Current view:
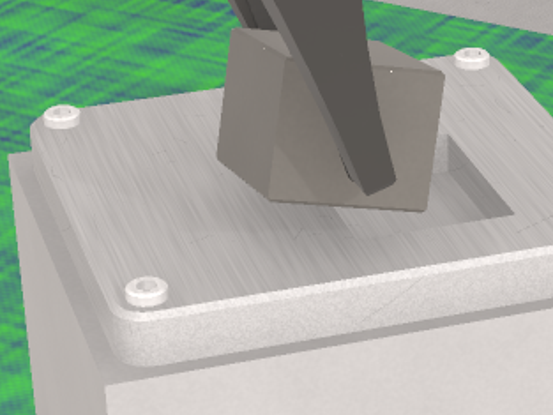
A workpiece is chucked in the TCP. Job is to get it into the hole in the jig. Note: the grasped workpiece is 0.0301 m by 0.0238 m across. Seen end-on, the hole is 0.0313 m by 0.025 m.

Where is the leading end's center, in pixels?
[317, 186]

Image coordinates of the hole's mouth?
[404, 184]

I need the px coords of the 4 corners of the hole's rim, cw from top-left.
[298, 155], [447, 133], [515, 214], [356, 240]

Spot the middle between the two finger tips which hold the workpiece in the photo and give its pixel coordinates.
[332, 136]

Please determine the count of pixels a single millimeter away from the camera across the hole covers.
2.8

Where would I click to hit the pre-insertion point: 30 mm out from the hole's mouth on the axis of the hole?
[400, 1]

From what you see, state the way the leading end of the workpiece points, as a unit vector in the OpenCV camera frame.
[-0.13, 0.97, 0.22]

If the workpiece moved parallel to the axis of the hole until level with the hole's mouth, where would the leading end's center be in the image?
[319, 224]

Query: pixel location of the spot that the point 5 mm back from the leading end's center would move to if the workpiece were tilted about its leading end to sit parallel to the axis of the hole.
[316, 155]

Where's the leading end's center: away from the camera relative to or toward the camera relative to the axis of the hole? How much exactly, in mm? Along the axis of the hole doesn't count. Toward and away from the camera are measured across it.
toward, 13 mm

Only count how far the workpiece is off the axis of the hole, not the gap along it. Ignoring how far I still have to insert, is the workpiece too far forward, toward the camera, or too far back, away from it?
It's too far forward.

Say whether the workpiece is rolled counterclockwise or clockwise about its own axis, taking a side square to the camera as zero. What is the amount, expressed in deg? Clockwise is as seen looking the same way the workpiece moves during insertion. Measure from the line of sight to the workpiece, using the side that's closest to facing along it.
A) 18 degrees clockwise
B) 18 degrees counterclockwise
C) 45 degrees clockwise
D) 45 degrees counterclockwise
B

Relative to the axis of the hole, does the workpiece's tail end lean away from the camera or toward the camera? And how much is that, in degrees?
away, 16 degrees

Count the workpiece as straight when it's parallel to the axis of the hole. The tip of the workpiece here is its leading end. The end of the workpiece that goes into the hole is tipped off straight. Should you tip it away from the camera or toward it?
away

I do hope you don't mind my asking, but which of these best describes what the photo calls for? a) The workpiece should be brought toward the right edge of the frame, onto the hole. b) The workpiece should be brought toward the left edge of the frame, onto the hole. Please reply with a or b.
a

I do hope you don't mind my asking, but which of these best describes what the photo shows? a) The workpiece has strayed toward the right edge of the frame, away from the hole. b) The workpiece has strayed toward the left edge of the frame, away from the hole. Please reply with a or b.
b

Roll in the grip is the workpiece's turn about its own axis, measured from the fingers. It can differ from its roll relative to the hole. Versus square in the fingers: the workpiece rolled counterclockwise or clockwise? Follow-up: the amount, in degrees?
clockwise, 1 degree

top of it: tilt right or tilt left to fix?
left
